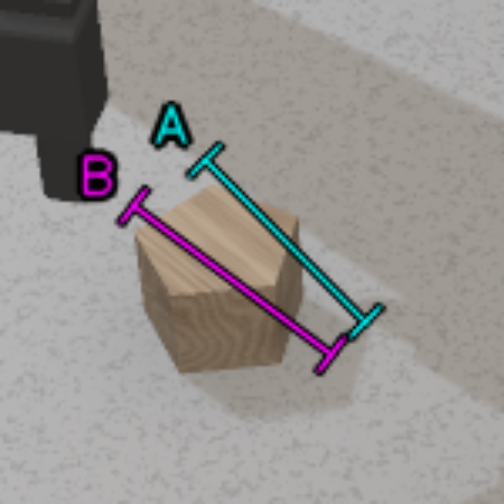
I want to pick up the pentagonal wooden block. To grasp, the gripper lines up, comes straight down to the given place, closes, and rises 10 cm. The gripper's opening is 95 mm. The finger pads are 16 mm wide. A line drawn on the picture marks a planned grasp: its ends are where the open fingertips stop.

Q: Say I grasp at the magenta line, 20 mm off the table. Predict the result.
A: It's held firmly, and lifts cleanly.
